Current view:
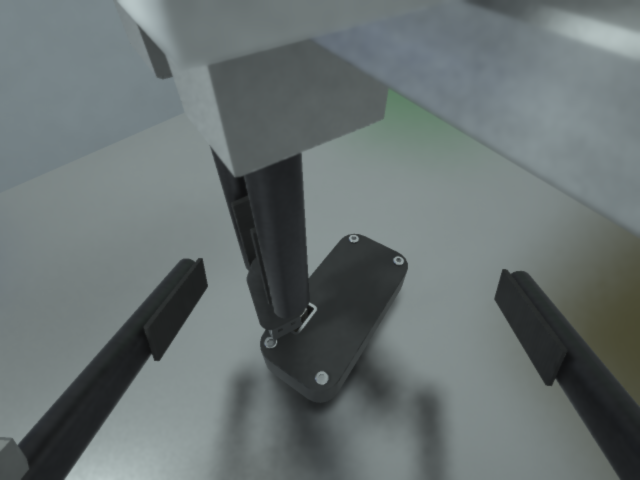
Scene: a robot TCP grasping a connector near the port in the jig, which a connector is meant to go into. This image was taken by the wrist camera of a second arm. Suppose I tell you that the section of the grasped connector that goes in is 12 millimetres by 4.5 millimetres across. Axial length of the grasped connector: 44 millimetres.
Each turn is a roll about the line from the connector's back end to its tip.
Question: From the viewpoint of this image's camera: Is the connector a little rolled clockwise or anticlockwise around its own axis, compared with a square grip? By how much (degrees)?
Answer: clockwise, 4°
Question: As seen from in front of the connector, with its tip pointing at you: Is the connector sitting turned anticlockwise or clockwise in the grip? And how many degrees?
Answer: anticlockwise, 4°
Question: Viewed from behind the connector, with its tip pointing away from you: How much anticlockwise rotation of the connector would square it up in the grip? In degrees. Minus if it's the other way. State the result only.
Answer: +4
